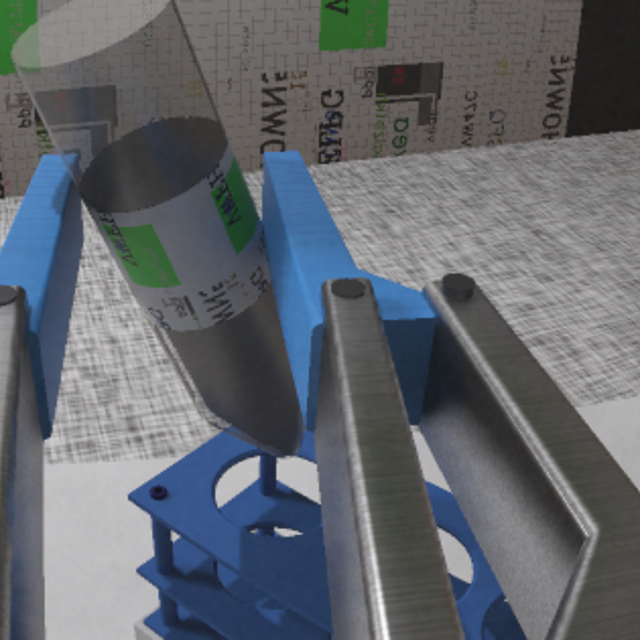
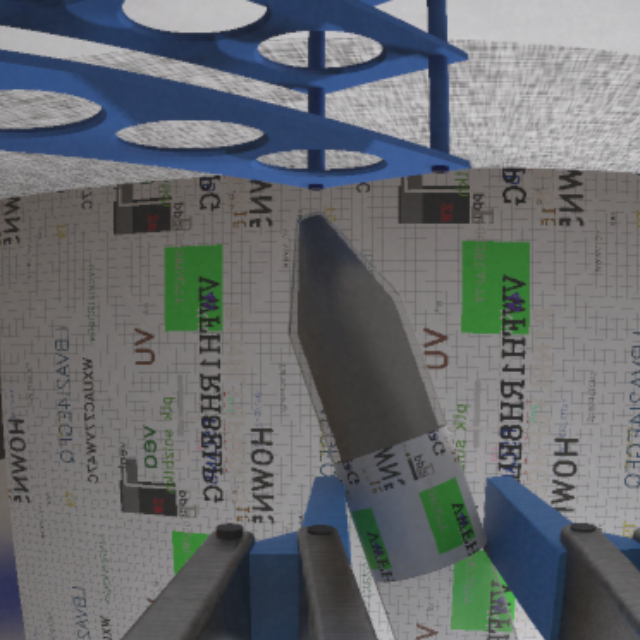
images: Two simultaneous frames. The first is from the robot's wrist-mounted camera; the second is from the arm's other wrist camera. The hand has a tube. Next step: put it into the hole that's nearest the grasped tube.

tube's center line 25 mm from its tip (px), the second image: (343, 311)

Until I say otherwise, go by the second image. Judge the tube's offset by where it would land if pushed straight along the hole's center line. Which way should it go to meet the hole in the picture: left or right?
Right

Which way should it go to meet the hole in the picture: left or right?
Right

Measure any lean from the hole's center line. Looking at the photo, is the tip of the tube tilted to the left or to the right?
To the left.

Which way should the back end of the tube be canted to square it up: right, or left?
It should be canted left.

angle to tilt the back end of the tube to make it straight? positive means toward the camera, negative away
-10.2°

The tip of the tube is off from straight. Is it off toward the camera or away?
away
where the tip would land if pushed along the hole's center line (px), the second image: (310, 165)
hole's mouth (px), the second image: (319, 164)
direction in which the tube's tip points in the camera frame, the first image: [0.29, 0.79, 0.54]
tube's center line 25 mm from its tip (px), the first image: (256, 383)
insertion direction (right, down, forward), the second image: [0.00, -0.99, -0.15]
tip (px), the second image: (309, 217)
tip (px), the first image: (287, 447)
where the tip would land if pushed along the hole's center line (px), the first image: (285, 485)
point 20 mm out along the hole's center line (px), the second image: (319, 244)
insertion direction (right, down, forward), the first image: [-0.02, 0.93, 0.37]
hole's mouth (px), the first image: (277, 489)

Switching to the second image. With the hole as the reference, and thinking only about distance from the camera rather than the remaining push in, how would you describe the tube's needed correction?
Closer to the camera

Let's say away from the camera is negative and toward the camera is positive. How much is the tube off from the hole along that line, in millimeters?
-1.4 mm

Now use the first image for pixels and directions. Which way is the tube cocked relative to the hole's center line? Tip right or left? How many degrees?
17.5° right

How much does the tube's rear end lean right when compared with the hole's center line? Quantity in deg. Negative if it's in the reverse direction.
-17.5
